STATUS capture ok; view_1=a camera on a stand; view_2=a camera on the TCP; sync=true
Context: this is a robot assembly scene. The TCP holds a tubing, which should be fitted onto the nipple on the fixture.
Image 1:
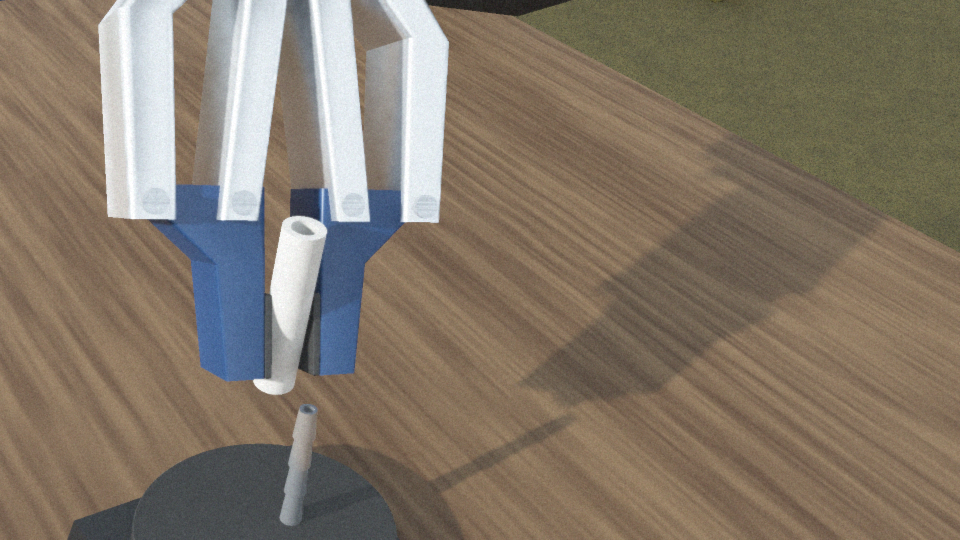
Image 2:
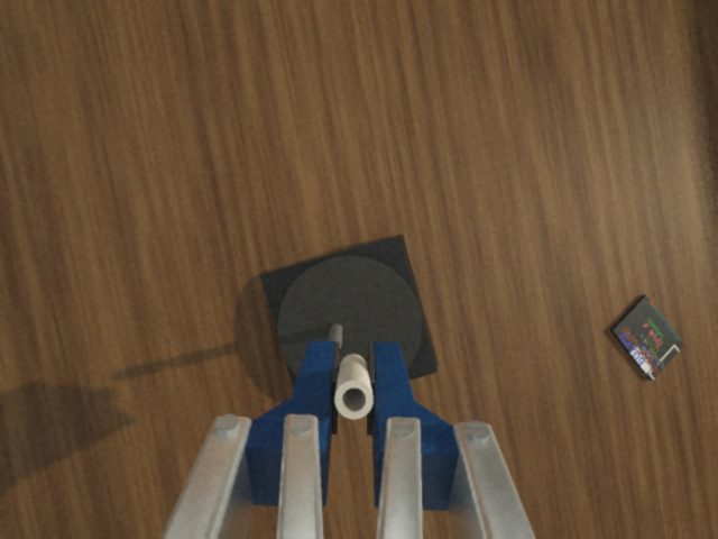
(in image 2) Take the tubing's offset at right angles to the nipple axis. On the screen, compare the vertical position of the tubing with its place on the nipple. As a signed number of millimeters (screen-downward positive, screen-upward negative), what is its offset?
+5.6 mm
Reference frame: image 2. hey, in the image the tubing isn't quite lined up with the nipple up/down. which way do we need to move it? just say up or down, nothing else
up
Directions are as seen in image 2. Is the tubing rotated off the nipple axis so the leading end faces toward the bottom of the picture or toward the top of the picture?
Down
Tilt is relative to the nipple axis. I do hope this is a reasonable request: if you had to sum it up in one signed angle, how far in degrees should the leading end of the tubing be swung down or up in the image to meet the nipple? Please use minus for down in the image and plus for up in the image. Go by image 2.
+4.9°
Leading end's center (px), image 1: [273, 382]
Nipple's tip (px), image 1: [308, 409]
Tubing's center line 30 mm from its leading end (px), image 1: [299, 253]
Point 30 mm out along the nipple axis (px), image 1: [330, 274]
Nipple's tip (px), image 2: [334, 346]
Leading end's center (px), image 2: [353, 367]
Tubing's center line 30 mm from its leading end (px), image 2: [353, 393]
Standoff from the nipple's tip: 3.1 mm
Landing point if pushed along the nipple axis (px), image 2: [352, 364]
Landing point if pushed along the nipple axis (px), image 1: [271, 395]
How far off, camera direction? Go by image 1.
2.9 mm too far from the camera.
